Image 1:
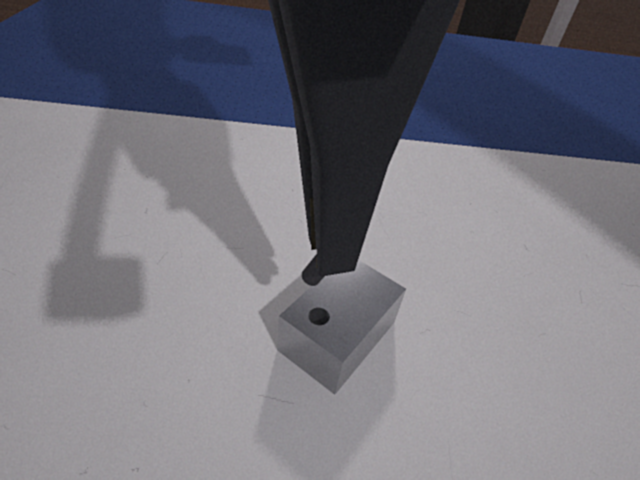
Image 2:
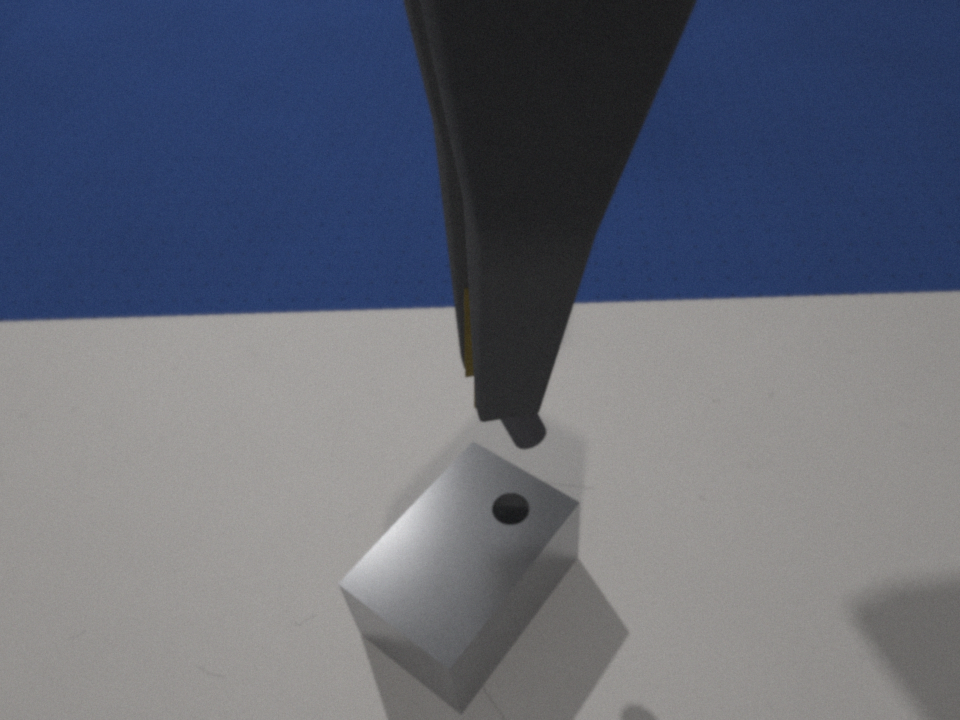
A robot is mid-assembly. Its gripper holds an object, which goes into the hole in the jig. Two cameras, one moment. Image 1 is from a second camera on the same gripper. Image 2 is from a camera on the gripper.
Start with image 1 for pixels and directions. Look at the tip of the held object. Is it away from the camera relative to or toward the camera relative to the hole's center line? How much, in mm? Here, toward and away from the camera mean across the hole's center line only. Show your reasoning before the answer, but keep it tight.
Image 1: tip at [310, 276], hole at [318, 316]
Image 2: tip at [530, 435], hole at [510, 508]
Let g be the gap along the axis, d the offset away from image 1's camera, and s the offset to the right in image 1
s ≈ -5.4 mm
In image 1 it looks 13.9 mm out along the axis: 0.6 g + 0.8 d + 0.02 s = 13.9
In image 2 it looks 15.2 mm out along the axis: 0.55 g - 0.83 d + 0.12 s = 15.2
Solving: g = 25.9 mm, d = -1.9 mm
Answer: toward, 1.9 mm

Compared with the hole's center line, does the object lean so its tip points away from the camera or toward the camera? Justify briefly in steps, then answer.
Tip at [310, 276]
10 mm back along its center line: [322, 263]
If it were straight, that would be at [312, 258]
The difference has a component of 2.0 px toward the camera
At about 2.02 px/mm, that's 2.0 / 2.02 = 1.0 mm
Its tail end leans asin(1.0 / 10) = 6° that way, so its tip points away from the camera
Answer: away

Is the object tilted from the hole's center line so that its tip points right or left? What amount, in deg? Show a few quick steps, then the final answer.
Tip at [310, 276]
10 mm back along its center line: [322, 263]
If it were straight, that would be at [312, 258]
The difference has a component of 10.0 px right
At about 2.78 px/mm, that's 10.0 / 2.78 = 3.6 mm
Its tail end leans asin(3.6 / 10) = 21° that way, so its tip points left
Answer: left, 21°
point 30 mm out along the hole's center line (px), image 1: [326, 268]
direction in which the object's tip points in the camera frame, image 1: [-0.43, 0.55, 0.72]
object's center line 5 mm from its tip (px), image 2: [521, 420]
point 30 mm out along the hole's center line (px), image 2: [503, 430]
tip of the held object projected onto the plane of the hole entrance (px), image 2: [533, 502]
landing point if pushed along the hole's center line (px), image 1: [305, 318]

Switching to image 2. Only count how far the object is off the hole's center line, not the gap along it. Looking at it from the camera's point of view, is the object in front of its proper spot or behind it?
behind

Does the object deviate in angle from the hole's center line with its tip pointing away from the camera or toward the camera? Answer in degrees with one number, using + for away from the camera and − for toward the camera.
-9

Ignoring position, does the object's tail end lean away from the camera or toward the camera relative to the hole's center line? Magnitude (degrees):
away, 9°

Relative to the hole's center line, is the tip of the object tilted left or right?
right
